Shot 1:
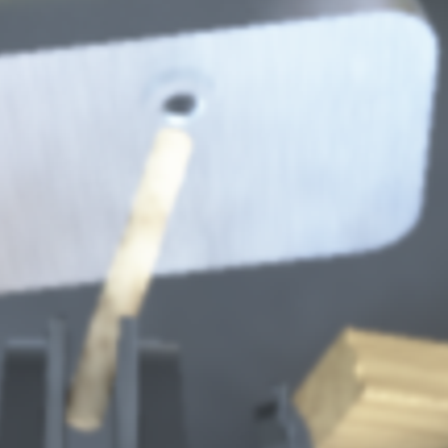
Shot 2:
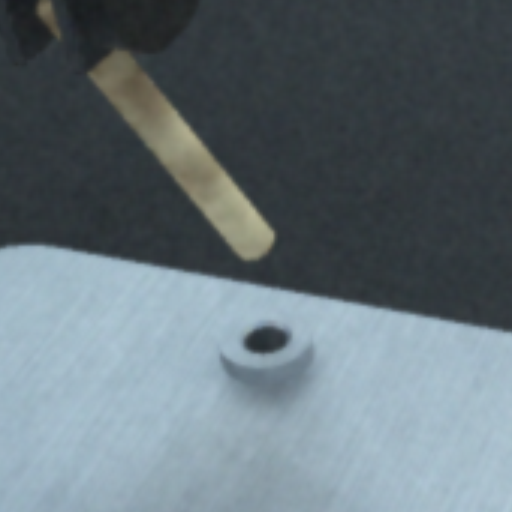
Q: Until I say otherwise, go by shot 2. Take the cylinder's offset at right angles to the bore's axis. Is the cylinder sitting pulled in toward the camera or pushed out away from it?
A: Pushed out away from the camera, 4.5 mm.
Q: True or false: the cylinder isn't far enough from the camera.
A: False
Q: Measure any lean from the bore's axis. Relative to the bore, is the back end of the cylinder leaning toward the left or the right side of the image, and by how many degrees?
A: Toward the left side, 27 degrees
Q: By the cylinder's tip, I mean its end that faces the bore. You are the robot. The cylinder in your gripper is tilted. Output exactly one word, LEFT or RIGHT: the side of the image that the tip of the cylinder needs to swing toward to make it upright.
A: LEFT
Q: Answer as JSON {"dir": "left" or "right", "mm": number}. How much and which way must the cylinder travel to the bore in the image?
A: {"dir": "left", "mm": 0.6}
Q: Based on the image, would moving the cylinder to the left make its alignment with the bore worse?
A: No
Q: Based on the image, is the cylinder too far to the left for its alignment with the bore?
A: No
